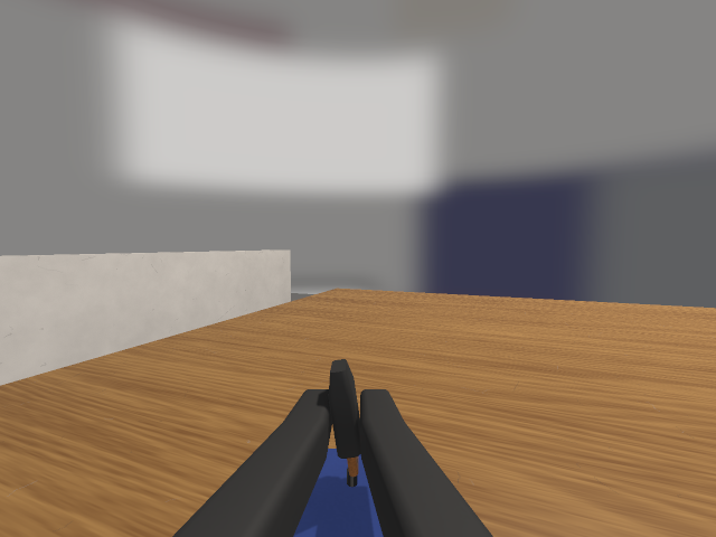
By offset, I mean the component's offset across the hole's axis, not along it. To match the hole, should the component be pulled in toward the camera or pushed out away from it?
Pushed out
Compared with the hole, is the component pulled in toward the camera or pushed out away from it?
Pulled in
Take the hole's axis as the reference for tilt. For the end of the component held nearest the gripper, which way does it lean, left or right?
left
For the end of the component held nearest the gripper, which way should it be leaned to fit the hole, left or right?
right
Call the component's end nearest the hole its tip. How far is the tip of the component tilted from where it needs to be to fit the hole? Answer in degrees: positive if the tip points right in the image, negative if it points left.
+8°
